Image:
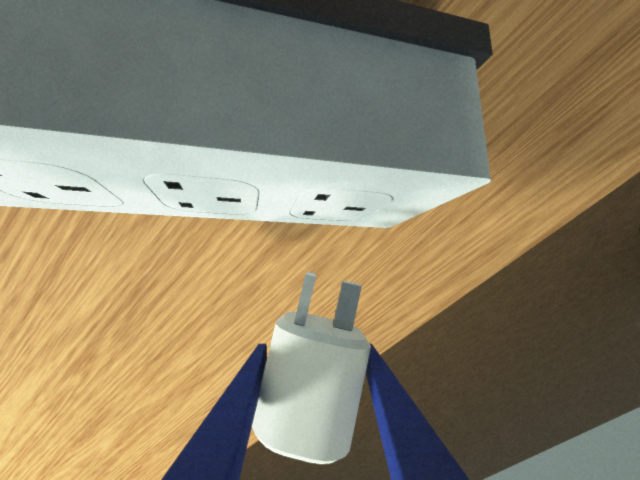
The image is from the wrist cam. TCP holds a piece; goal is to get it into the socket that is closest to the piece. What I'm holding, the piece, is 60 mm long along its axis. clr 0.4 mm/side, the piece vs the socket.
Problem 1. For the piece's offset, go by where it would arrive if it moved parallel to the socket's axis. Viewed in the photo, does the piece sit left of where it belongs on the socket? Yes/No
Yes
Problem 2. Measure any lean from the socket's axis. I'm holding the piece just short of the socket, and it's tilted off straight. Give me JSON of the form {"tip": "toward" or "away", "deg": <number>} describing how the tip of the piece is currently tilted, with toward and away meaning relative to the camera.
{"tip": "toward", "deg": 4.1}
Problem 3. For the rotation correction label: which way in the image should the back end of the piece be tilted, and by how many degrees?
Right, 13.4°
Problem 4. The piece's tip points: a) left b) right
b
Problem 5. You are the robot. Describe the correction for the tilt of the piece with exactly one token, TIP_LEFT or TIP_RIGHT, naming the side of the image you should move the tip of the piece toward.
TIP_LEFT
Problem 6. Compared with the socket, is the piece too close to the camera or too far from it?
Too far
